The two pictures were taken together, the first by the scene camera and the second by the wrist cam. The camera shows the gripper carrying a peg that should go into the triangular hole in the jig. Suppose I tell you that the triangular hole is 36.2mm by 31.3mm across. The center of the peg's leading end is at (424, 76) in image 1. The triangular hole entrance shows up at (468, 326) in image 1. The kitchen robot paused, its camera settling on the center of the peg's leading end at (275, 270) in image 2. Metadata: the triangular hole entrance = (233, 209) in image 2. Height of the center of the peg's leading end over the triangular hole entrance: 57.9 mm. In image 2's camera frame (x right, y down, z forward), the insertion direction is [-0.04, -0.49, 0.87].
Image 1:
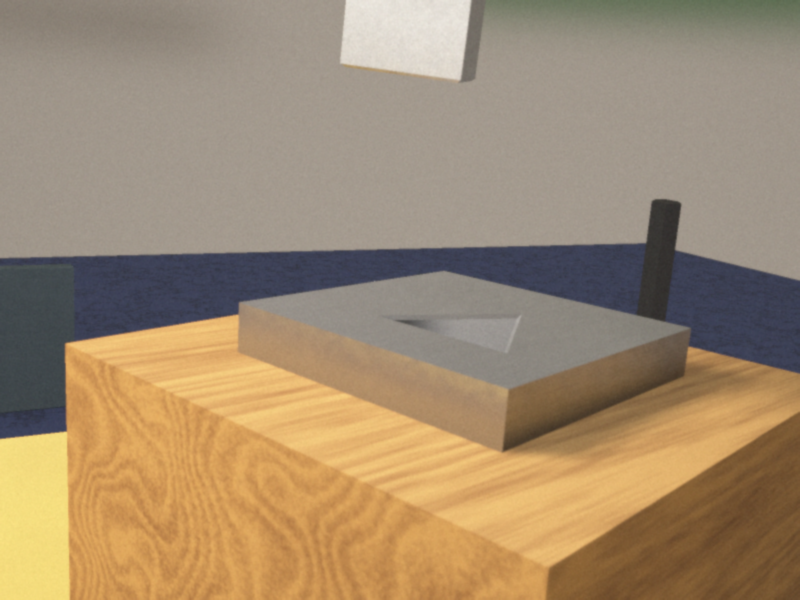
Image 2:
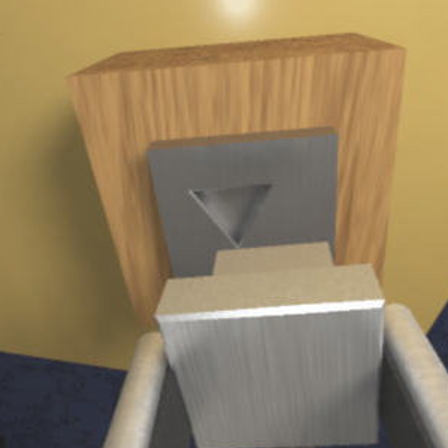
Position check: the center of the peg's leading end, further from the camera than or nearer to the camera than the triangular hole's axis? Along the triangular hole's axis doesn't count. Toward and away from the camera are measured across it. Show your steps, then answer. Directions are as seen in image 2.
Image 2: leading end at (275, 270), triangular hole at (233, 209)
Image 1: leading end at (424, 76), triangular hole at (468, 326)
Let g be the gap along the axis, d the offset away from image 2's camera, and s the offset to the right in image 2
s ≈ 14.7 mm
In image 2 it looks 20.3 mm out along the axis: 0.46 g + 0.88 d - 0.08 s = 20.3
In image 1 it looks 57.2 mm out along the axis: 0.97 g + 0.19 d + 0.15 s = 57.2
Solving: g = 57.8 mm, d = -5.8 mm
Answer: nearer
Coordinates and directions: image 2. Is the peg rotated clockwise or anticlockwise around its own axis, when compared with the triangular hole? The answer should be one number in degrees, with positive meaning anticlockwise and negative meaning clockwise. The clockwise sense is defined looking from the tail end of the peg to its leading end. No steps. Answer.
3
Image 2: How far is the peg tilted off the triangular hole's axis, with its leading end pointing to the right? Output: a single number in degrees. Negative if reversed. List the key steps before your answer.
Leading end at (275, 270)
30 mm back along its center line: (276, 337)
If it were straight, that would be at (284, 337)
The difference has a component of 7.6 px to the left
At about 3.71 px/mm, that's 7.6 / 3.71 = 2.0 mm
Its tail end leans asin(2.0 / 30) = 4° that way, so its leading end points to the right
Answer: 4
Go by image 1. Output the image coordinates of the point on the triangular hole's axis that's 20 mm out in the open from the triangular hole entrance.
(475, 244)
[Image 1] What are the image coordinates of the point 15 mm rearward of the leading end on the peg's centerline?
(432, 10)
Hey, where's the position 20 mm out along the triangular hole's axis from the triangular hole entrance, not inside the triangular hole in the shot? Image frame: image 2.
(233, 231)
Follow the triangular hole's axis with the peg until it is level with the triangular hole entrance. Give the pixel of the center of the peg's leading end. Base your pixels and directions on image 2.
(264, 196)
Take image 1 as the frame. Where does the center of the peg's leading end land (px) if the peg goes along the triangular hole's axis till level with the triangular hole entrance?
(407, 316)
